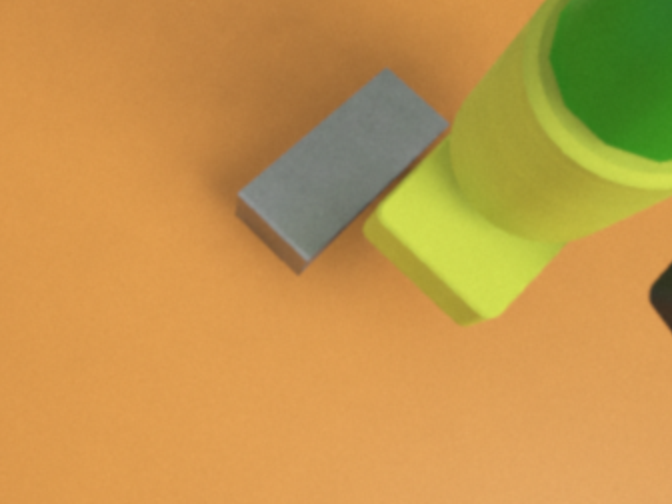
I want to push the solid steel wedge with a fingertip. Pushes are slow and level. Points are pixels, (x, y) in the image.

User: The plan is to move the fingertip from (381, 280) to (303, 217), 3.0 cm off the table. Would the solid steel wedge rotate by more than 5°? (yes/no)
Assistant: yes
